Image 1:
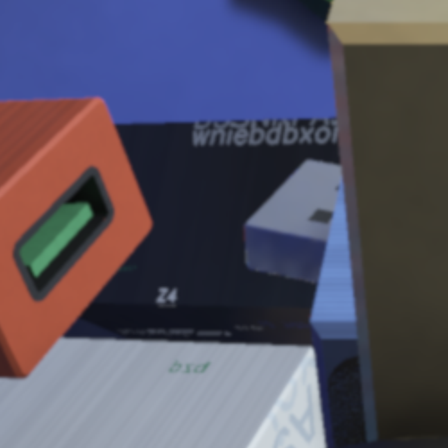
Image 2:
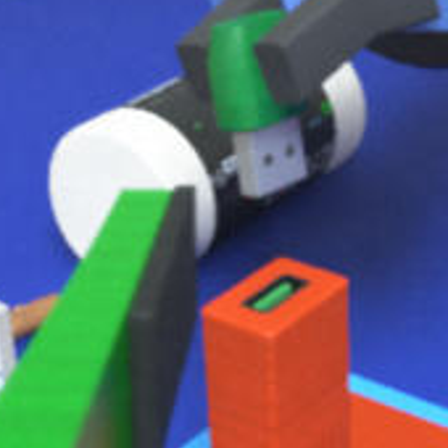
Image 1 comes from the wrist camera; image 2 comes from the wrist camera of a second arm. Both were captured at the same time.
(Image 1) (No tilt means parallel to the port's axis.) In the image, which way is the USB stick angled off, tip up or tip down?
Tip up
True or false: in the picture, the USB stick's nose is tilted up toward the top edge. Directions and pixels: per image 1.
True
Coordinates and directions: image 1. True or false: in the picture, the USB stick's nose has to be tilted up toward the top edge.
False
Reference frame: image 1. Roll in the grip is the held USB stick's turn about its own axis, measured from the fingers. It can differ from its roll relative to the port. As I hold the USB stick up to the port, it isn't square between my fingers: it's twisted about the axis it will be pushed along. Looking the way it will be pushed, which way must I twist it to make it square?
Counterclockwise
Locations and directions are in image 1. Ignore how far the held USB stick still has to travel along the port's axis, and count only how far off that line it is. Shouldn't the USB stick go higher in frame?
No
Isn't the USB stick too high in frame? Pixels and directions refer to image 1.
Yes
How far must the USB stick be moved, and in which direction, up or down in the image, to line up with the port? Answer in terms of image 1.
2 mm down
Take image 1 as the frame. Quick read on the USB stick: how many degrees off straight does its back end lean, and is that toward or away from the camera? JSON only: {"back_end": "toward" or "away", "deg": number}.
{"back_end": "away", "deg": 4}
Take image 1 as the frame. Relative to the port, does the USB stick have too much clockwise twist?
Yes.
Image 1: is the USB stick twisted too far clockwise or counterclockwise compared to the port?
clockwise
